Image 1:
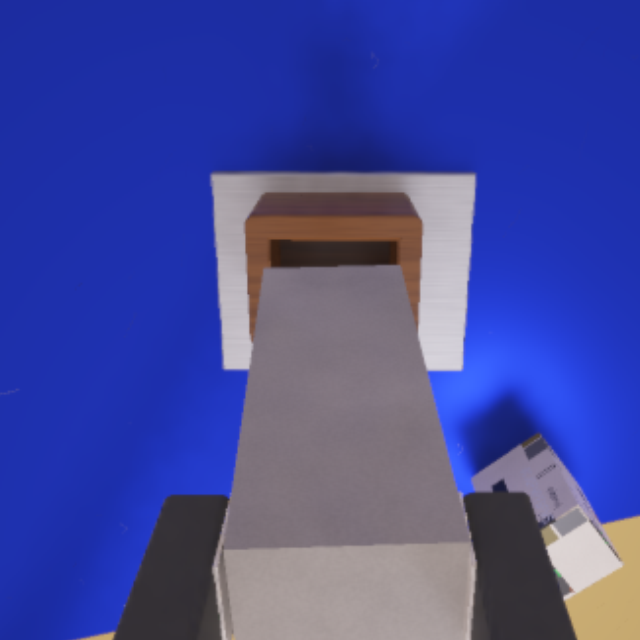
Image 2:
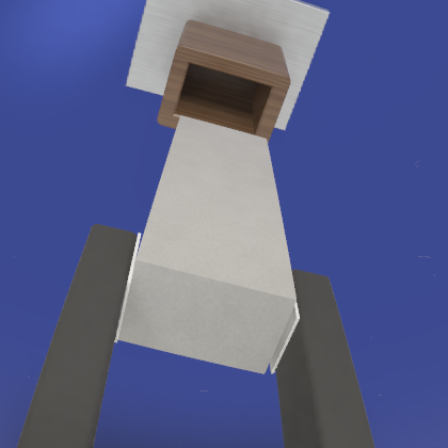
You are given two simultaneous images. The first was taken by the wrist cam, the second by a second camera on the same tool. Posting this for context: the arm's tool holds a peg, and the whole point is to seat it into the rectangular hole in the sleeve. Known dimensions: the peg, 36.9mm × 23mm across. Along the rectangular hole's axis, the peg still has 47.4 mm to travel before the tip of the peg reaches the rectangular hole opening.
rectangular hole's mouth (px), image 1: [333, 283]
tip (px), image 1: [333, 306]
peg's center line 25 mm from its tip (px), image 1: [335, 345]
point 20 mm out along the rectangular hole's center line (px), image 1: [333, 298]
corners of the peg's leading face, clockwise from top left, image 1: [263, 268], [400, 264], [398, 342], [269, 346]
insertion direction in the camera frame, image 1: [0.00, -0.44, 0.90]
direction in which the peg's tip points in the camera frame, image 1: [-0.03, -0.56, 0.83]
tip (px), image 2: [216, 151]
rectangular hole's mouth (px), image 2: [222, 101]
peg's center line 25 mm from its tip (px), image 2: [214, 173]
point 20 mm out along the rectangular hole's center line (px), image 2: [221, 116]
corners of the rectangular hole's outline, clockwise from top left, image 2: [189, 63], [272, 87], [254, 136], [174, 114]
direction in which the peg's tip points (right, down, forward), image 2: [0.05, -0.46, 0.89]
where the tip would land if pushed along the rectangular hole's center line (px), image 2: [219, 109]
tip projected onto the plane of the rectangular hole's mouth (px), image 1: [334, 269]

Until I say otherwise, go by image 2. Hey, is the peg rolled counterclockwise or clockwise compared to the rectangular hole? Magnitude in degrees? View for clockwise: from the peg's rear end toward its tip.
1° counterclockwise

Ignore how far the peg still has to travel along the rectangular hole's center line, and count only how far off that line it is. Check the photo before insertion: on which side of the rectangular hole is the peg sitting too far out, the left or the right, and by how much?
The left, 1.2 mm

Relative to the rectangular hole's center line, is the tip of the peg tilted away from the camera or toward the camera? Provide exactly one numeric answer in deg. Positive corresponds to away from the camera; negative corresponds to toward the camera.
8

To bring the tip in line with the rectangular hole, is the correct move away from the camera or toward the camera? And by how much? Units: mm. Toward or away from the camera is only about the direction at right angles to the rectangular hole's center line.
4.5 mm toward

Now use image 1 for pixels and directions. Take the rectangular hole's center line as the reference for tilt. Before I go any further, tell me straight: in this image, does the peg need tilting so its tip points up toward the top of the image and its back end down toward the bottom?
No

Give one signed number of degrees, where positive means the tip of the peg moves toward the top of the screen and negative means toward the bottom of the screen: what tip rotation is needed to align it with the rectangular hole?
-8
